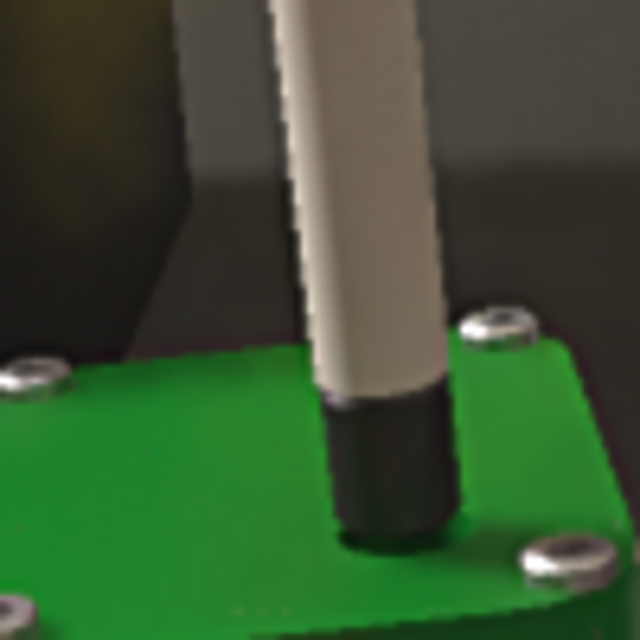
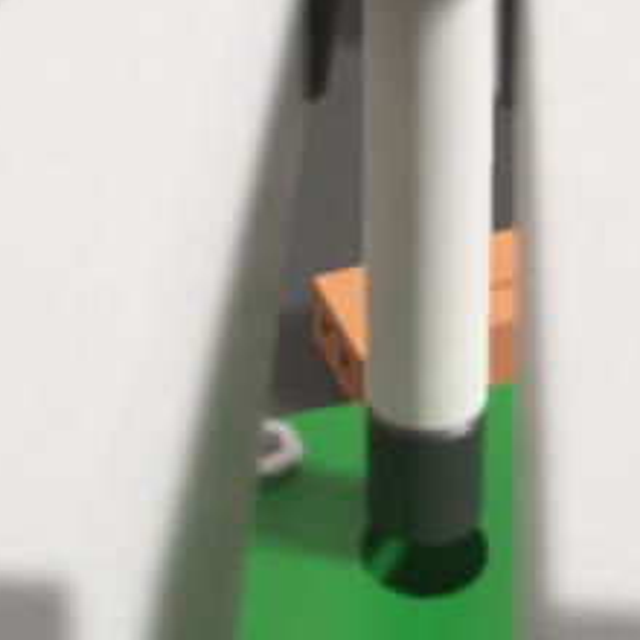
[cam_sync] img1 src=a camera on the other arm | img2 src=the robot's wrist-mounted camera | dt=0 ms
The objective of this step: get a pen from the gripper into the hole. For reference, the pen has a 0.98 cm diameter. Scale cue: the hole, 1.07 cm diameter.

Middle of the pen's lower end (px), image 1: [399, 518]
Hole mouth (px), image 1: [406, 530]
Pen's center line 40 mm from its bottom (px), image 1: [343, 3]
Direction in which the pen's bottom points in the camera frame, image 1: [0.08, 0.86, 0.51]
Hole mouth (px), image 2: [424, 549]
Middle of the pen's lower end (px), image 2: [424, 514]
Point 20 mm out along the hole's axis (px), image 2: [426, 355]
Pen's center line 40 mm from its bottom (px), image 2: [427, 81]
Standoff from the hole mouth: 1.8 mm
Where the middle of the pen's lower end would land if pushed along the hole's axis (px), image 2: [424, 530]
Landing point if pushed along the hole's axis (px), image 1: [401, 540]
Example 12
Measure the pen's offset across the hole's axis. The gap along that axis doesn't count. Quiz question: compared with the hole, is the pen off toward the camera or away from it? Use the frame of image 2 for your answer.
Away from it
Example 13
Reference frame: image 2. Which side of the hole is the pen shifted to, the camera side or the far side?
The far side, 2.0 mm.
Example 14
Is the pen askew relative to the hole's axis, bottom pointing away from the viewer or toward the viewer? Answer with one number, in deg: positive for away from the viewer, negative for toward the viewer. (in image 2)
-5
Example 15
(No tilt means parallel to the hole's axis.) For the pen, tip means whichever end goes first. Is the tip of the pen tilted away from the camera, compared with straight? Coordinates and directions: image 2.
No
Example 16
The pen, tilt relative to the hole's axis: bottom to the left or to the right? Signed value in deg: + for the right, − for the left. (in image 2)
0
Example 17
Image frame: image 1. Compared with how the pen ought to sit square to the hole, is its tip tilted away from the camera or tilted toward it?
Away from the camera
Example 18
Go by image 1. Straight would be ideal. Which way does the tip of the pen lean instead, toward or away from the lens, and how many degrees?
Away from the lens, 5°
